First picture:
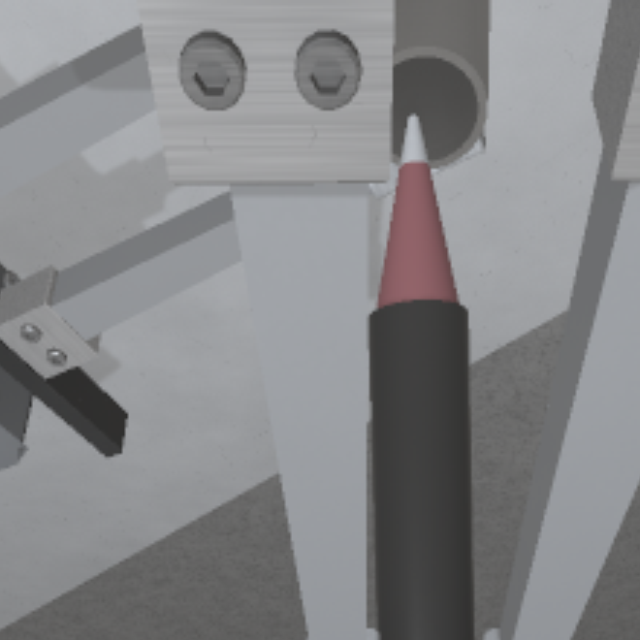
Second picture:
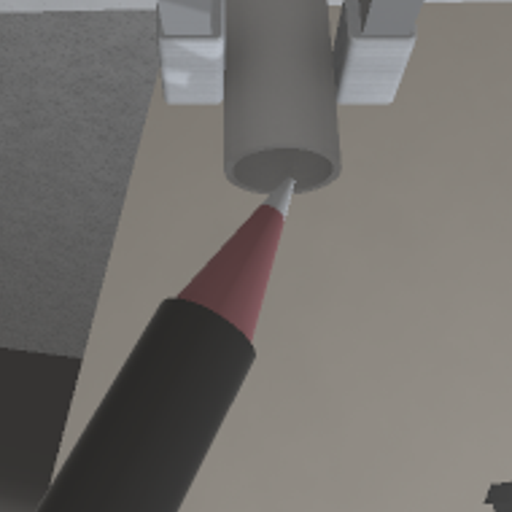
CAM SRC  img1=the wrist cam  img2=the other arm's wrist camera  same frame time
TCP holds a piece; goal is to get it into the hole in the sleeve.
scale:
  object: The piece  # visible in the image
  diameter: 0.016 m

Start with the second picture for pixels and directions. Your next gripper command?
Tilt the piece's tail end 26.5 degrees to the right and 11.1 degrees further from the camera, pivoting on its leading end. Move the piece 1 mm to the left and 1 mm further from the camera. Then slide it straight in.
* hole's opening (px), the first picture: (423, 112)
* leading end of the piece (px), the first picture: (413, 118)
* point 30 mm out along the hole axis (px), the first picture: (415, 252)
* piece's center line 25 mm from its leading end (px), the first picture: (417, 284)
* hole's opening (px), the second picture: (282, 171)
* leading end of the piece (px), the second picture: (290, 180)
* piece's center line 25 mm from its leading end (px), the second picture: (222, 304)
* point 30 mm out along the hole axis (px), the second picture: (290, 351)
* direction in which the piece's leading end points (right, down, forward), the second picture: [0.46, -0.67, 0.58]
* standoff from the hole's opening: 2 mm
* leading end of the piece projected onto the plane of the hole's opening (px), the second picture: (289, 168)
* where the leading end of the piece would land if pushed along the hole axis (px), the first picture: (413, 108)
